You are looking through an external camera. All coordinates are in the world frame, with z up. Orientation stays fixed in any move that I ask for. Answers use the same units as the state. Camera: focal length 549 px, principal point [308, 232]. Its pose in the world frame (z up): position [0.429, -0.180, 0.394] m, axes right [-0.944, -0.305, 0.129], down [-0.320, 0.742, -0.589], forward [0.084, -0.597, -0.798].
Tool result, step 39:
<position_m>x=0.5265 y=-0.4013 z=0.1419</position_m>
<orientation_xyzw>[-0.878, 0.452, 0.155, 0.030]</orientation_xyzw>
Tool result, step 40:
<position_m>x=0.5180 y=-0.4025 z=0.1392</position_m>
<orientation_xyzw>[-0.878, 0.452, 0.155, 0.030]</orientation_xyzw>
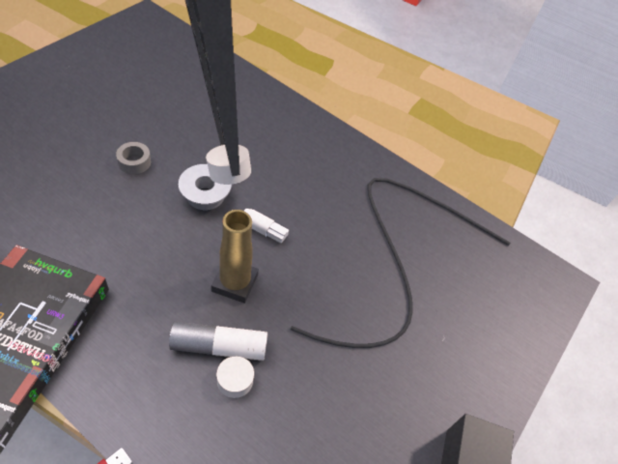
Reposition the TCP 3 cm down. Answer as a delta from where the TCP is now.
x=0.0000 y=0.0000 z=-0.0300
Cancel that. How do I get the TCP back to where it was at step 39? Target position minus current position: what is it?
x=0.0085 y=0.0012 z=0.0027
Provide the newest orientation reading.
[-0.878, 0.452, 0.155, 0.030]
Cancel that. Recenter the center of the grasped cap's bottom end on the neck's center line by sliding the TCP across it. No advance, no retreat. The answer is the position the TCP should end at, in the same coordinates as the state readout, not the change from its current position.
x=0.5122 y=-0.4030 z=0.1392
